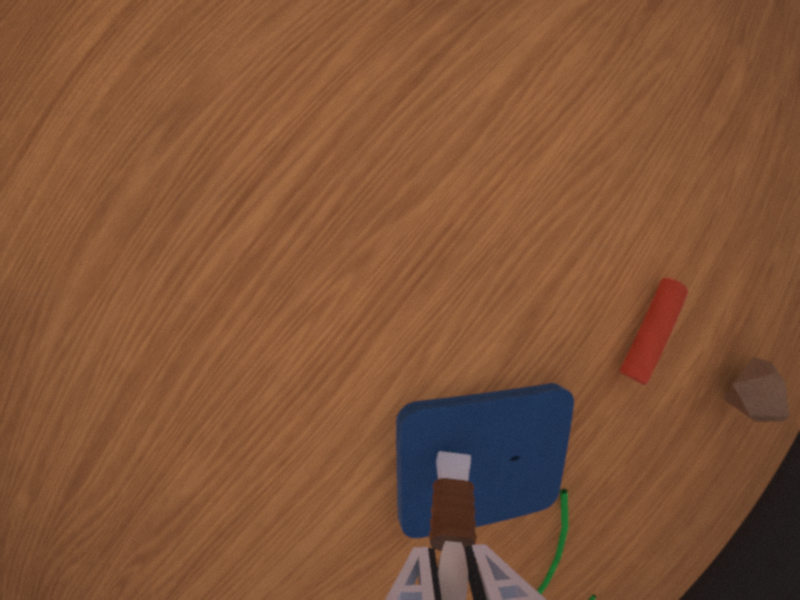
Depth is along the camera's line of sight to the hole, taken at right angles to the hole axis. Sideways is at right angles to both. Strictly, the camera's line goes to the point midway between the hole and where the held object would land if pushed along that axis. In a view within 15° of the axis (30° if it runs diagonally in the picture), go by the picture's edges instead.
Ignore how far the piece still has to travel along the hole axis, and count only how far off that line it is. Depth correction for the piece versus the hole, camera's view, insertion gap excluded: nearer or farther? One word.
farther
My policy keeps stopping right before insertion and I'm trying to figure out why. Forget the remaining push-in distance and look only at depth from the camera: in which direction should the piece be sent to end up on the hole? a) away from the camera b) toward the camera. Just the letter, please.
a
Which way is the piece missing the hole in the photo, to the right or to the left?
It's missing it to the left.
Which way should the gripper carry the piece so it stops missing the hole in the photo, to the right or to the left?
It should carry it to the right.
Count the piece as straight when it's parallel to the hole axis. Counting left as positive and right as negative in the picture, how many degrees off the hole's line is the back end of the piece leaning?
18.7°
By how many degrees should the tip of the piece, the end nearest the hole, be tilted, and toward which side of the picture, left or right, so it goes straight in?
18.7° to the left
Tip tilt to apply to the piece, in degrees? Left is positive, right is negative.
+18.7°
